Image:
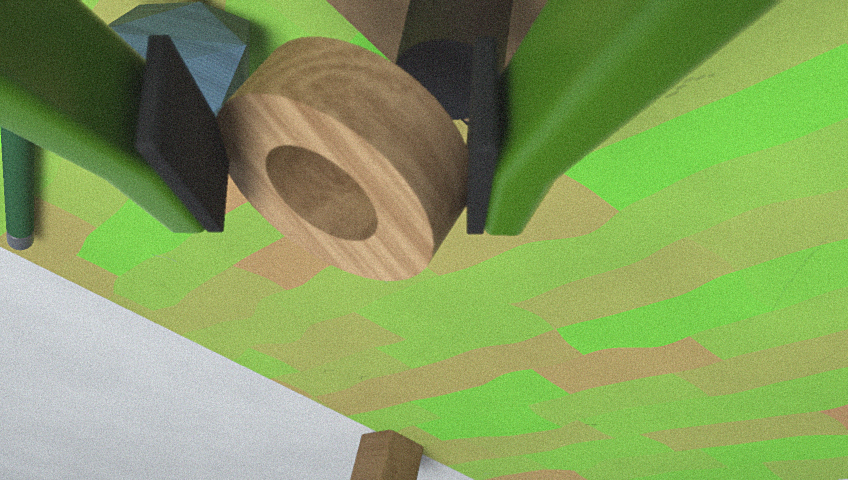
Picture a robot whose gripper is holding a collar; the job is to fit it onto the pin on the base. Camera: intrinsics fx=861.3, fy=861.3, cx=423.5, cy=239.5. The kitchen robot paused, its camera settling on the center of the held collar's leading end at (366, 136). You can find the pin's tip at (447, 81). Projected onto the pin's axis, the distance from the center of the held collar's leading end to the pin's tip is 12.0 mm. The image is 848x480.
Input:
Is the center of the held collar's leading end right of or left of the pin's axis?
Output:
Left
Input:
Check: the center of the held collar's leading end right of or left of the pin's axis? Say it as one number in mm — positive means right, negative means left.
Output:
-9.0
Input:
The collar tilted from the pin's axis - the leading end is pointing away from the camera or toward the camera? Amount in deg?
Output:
Toward, 3.7°
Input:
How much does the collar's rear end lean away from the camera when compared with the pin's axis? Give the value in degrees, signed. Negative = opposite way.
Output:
+3.7
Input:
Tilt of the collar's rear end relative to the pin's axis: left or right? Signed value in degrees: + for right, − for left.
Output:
-20.2
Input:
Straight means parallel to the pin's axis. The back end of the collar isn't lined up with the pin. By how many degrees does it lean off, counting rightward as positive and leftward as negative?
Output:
-20.2°
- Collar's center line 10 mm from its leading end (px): (325, 189)
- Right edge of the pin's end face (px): (500, 93)
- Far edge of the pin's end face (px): (437, 118)
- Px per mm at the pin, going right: 7.2
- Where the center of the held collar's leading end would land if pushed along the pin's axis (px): (382, 72)
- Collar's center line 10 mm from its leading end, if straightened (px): (352, 196)
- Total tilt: 20.5°
